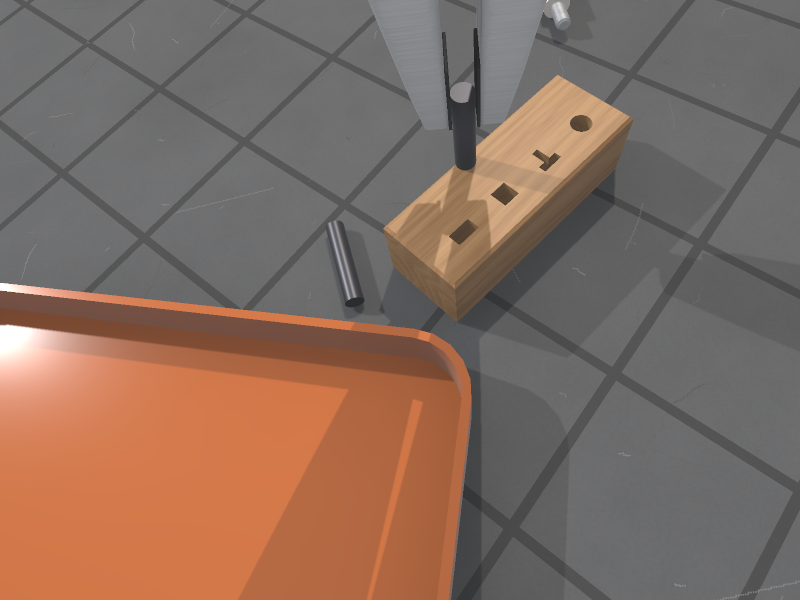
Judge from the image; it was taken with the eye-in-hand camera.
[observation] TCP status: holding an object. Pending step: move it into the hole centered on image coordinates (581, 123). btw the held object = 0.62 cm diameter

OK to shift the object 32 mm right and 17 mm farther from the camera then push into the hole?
Not yet. Swing the object's tail end 5.3° farther from the camera, pivoting on its leading end. Then make that move, and guide it straight in.
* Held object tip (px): (465, 161)
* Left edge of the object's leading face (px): (455, 160)
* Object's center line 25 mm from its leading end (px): (463, 104)
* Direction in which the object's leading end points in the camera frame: [0.14, 0.34, 0.93]
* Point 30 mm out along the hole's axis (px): (602, 37)
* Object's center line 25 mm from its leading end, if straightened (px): (464, 97)
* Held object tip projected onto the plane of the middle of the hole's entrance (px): (465, 162)
